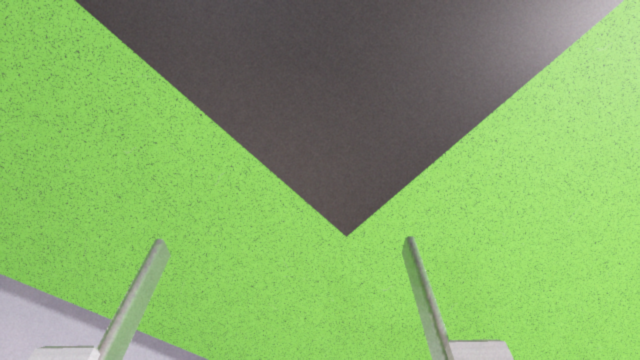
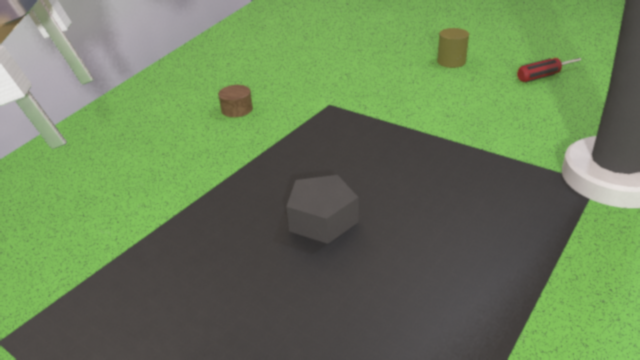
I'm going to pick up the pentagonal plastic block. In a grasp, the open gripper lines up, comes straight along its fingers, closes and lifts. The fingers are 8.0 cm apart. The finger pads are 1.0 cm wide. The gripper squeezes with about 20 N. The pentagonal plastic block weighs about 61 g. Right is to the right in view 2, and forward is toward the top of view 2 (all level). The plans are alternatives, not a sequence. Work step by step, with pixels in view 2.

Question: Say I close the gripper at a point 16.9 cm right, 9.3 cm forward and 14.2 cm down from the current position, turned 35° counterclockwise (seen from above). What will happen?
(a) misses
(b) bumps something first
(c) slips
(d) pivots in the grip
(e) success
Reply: Open fingertips: (316, 173) and (379, 209)
Their height above the table: 1.3 cm
Way in: clear.
The fingers overlap it by 1.6 cm from their tips.
They meet a corner or a slope.
That's too steep for friction to hold.
Answer: c

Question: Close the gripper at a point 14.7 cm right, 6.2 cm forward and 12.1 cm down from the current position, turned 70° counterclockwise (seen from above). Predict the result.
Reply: Open fingertips: (274, 190) and (367, 198)
Their height above the table: 3.3 cm
Way in: clear.
Between the pads: nothing. They close 0.5 cm short of it.
Answer: The fingers miss it, and close on air.

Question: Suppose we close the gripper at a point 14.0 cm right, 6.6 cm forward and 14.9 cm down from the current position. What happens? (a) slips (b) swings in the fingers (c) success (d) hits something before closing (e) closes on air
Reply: Open fingertips: (308, 190) and (321, 248)
Their height above the table: 0.6 cm
Way in: clear.
The fingers overlap it by 2.4 cm from their tips.
Width at the pads: 5.4 cm
Once gripped, the pads press on it about 20° from head-on.
Weight: about 61 g
Center of mass: (321, 207)
The pads can hold that.
Answer: c

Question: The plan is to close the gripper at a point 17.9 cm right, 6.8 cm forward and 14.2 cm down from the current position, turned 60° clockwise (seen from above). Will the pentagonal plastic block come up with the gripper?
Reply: Open fingertips: (323, 228) and (391, 189)
Their height above the table: 1.3 cm
Way in: a finger hits the pentagonal plastic block at (314, 211).
Answer: No

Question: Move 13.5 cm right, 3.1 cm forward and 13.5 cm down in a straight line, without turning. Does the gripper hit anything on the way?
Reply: Path of the gripper's tip: (75, 111) to (307, 232)
Height above the table: 15.5 cm to 2.0 cm
After 18.3 cm, a finger hits the pentagonal plastic block at (290, 196).
Answer: Yes
